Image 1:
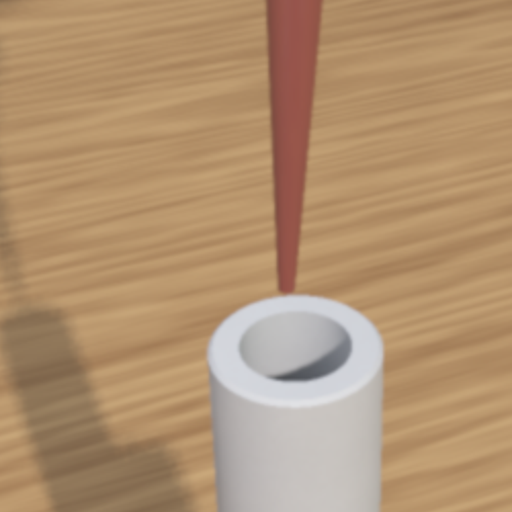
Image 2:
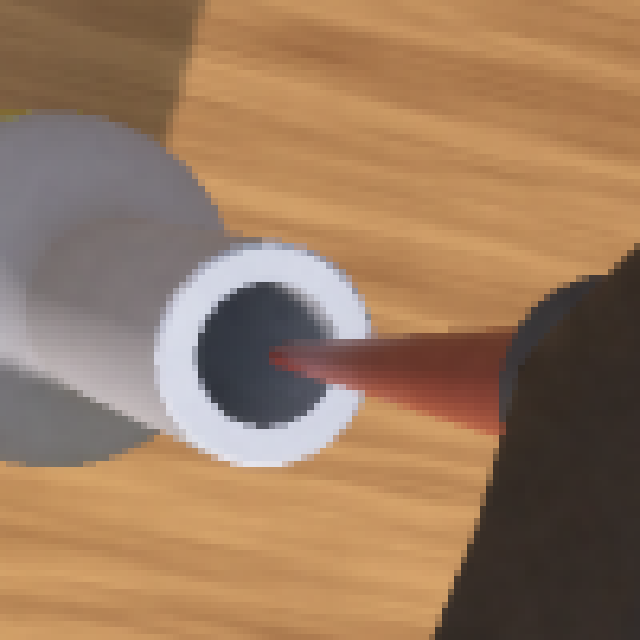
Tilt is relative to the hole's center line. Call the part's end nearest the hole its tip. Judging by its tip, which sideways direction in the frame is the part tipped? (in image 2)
Left
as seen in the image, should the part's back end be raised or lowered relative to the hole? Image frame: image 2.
it should be lowered.
